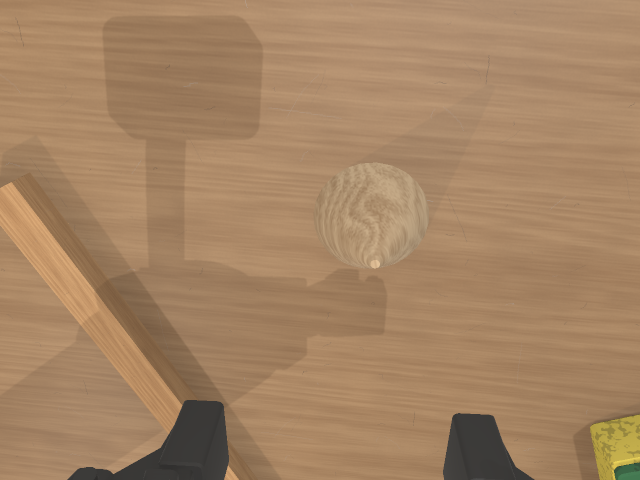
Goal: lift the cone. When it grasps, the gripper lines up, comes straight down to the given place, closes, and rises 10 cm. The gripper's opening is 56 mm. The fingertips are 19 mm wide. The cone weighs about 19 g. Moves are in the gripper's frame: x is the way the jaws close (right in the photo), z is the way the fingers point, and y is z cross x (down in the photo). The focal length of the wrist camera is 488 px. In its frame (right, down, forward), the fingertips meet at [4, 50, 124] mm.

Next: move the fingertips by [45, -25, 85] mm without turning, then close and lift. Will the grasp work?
No.
